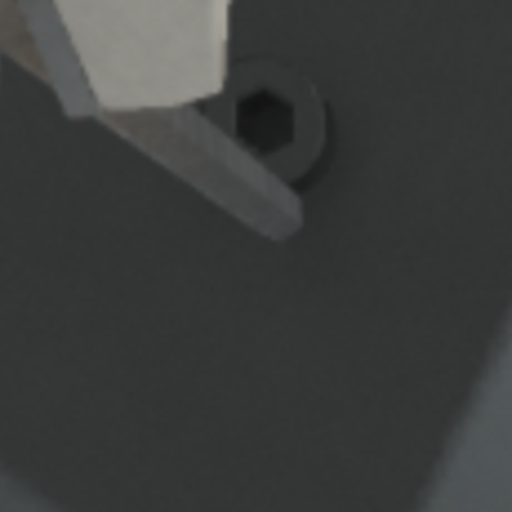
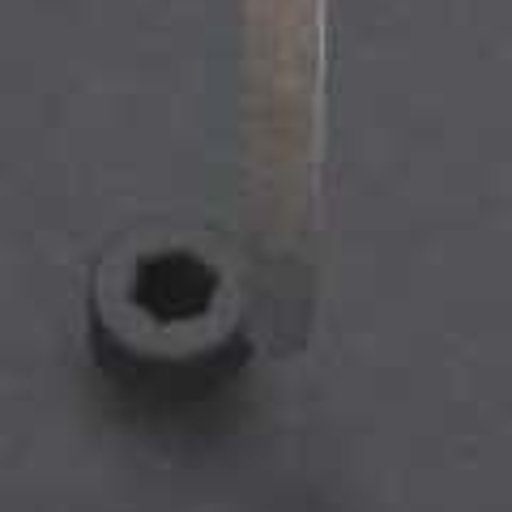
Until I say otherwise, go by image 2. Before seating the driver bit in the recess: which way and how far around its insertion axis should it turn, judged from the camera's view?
clockwise 7°
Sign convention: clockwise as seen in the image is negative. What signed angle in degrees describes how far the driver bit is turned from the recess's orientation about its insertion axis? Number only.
7
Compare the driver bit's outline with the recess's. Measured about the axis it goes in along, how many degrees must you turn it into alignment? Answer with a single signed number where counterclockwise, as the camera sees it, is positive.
-7 degrees
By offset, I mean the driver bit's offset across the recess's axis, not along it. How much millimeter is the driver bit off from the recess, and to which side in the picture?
7 mm to the right
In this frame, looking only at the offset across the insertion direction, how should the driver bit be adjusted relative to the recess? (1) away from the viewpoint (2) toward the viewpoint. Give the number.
1
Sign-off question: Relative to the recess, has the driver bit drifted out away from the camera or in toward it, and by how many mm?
In toward the camera, 4 mm
